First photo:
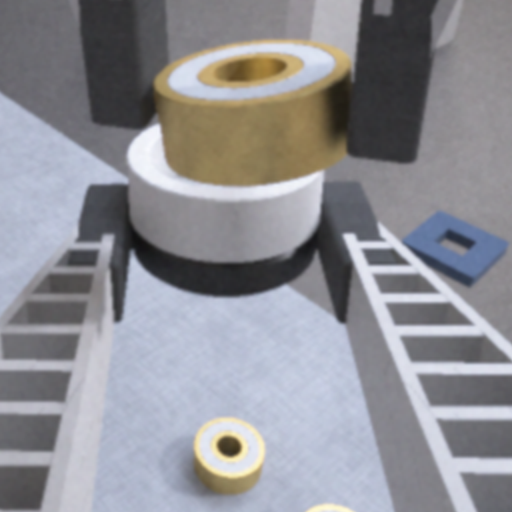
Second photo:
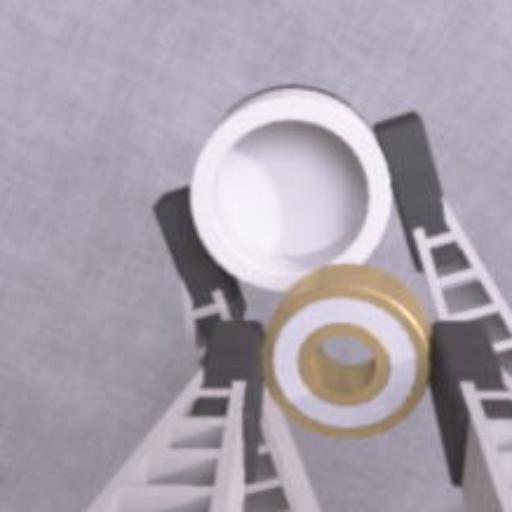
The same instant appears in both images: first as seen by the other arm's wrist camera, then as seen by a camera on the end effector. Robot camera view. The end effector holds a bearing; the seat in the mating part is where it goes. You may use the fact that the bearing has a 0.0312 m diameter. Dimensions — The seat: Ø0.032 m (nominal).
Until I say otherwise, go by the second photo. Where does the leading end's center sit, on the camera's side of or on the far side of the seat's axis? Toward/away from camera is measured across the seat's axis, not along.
far side
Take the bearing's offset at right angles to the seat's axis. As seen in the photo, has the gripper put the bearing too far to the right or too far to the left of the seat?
It has put it too far to the right.
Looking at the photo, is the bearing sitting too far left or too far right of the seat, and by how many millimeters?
Too far right, 11.2 mm
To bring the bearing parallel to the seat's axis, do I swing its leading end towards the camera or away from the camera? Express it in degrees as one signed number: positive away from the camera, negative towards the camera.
0
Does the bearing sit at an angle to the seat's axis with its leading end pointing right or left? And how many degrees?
right, 7°
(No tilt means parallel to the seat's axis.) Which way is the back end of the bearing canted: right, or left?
It's canted left.
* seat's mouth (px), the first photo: x=224, y=151
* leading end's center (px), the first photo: x=256, y=143
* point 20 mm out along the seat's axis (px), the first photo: x=226, y=59
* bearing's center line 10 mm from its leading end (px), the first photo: x=251, y=86
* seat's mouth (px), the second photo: x=289, y=199
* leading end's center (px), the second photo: x=349, y=337
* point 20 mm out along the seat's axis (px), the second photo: x=287, y=225
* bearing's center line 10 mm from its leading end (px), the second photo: x=345, y=358
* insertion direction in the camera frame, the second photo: [0.06, -0.37, 0.93]
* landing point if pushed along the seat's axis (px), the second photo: x=346, y=311
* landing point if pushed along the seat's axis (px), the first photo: x=253, y=218
